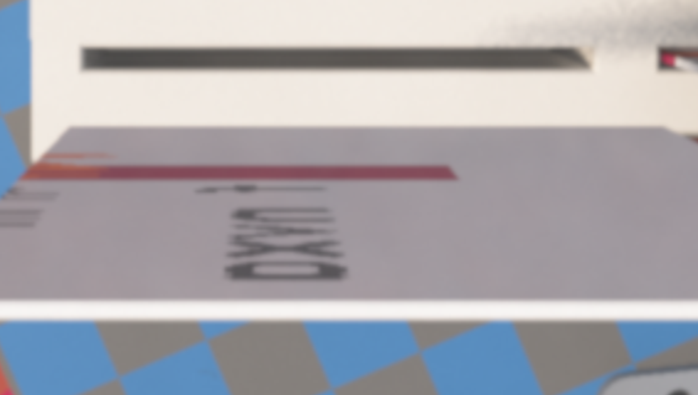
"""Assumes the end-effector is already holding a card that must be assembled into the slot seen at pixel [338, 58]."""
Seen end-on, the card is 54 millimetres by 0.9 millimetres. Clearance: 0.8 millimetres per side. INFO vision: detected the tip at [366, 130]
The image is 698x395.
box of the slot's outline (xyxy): [82, 47, 594, 70]
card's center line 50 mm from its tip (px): [404, 207]
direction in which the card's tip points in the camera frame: [0.00, -0.09, 1.00]

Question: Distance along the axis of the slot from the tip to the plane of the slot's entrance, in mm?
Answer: Hard to tell when looking along the axis: roughly 20 to 43 mm. A look from the side would settle it.
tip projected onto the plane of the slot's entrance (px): [350, 96]
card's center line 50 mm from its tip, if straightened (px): [404, 207]

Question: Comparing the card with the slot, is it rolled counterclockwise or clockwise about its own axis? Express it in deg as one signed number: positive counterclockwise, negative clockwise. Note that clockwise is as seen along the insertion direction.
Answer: 0

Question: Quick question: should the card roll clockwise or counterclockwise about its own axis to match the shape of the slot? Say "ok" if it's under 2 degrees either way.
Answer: ok

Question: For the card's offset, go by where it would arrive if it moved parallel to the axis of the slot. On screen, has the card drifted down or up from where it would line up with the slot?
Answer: Down
